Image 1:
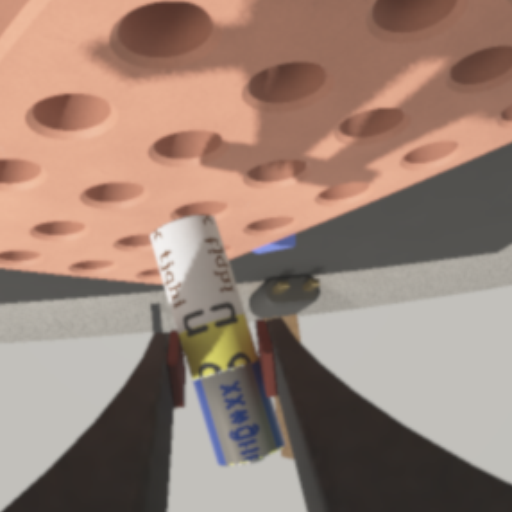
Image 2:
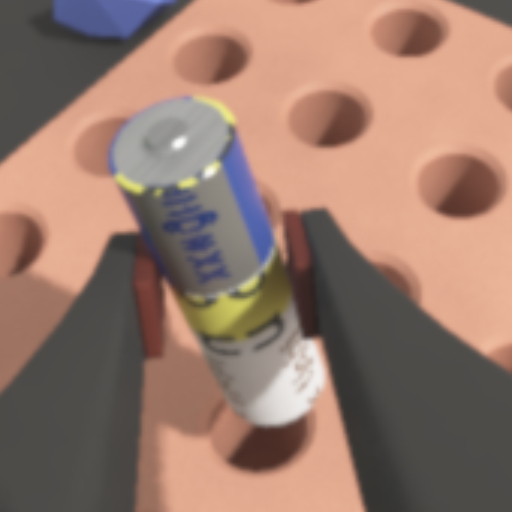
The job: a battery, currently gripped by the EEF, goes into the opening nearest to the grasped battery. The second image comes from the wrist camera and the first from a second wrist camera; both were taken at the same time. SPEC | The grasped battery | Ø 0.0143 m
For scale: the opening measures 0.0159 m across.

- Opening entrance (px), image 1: [188, 149]
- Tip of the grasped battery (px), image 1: [182, 225]
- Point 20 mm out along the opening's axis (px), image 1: [198, 233]
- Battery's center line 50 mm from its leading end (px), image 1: [252, 455]
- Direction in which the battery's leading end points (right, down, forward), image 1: [-0.29, -0.92, 0.26]
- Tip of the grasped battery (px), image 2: [274, 383]
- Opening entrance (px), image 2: [257, 423]
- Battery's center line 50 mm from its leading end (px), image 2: [169, 140]
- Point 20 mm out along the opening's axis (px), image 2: [250, 363]
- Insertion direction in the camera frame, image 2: [0.11, 0.74, 0.67]
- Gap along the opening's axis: 19.0 mm
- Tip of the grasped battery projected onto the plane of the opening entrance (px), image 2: [279, 438]
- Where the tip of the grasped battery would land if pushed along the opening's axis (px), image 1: [173, 145]
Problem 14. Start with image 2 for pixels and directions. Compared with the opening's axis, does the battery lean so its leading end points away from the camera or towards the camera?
Towards
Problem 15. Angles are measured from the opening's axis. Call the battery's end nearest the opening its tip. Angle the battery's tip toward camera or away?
away
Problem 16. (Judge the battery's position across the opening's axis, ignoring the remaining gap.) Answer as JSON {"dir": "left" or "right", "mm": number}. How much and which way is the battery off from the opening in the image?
{"dir": "right", "mm": 3.2}
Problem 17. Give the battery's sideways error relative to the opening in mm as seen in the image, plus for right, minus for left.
+3.2 mm
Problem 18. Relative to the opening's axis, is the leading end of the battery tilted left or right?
Right
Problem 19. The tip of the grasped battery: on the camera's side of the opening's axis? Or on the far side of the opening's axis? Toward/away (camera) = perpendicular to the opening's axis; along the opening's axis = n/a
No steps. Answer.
Camera's side
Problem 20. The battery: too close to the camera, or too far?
Too close
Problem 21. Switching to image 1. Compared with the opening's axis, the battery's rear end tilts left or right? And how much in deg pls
Right, 10°
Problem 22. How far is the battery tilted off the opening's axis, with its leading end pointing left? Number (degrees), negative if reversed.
+10
